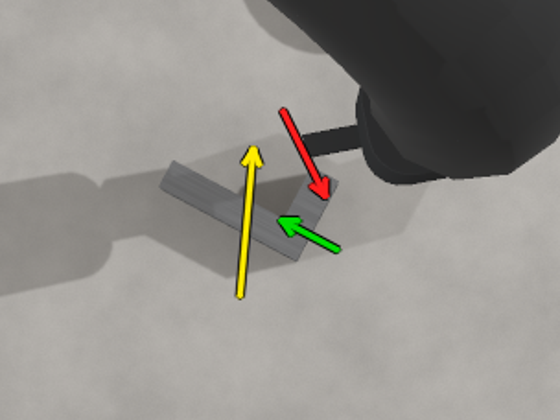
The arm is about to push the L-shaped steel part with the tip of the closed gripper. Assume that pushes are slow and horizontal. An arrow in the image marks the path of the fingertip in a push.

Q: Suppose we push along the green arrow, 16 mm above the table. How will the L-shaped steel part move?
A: It slides along with almost no turn.
